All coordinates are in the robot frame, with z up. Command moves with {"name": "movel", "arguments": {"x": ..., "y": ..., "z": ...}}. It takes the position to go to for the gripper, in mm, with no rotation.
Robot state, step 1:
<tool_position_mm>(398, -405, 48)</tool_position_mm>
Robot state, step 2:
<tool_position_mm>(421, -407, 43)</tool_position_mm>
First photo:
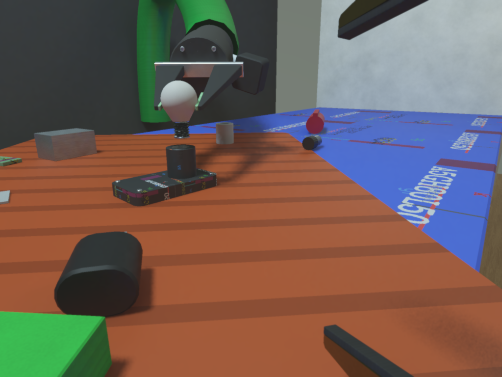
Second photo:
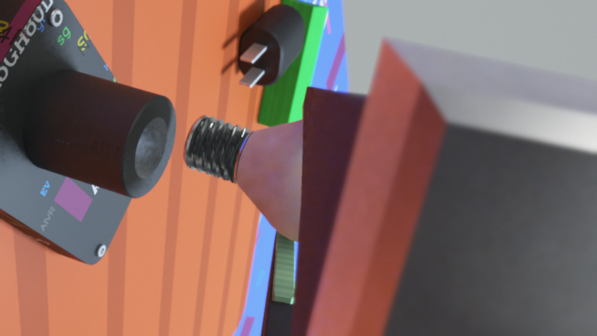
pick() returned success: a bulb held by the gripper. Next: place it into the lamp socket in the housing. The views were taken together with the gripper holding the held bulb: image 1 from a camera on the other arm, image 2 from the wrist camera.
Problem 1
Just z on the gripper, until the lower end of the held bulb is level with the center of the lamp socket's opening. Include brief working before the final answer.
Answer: Now at (421, -407, 43)
Move by (0, 0, -9)
x: 421 + 0 = 421
y: -407 + 0 = -407
z: 43 - 9 = 34
Final answer: {"name": "movel", "arguments": {"x": 421, "y": -407, "z": 34}}
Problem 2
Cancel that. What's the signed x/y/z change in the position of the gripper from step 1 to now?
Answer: (23, -2, -5)
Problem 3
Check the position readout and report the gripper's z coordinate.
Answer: 43 mm
